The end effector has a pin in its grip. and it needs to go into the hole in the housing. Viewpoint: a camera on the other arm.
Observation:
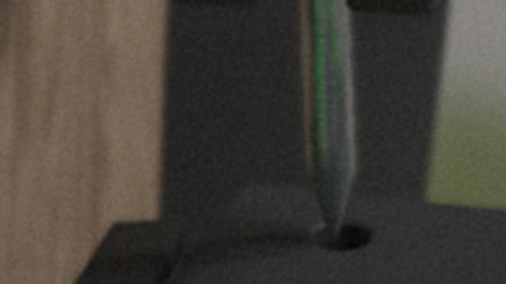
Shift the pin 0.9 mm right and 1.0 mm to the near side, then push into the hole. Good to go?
No. That move goes the wrong way. Tilt the pin's back end 7.1° to the far side, pivoting on its tip. Move the pin 0.9 mm right and 1.0 mm to the far side. Then push it straight in.
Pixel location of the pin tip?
(333, 236)
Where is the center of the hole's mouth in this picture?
(341, 234)
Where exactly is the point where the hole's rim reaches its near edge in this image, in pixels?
(341, 249)
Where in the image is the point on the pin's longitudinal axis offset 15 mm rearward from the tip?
(329, 111)
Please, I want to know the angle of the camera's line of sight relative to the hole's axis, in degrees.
63.8
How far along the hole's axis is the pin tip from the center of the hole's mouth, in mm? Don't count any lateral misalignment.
0.2 mm
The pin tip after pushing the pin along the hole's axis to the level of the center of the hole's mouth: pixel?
(333, 238)
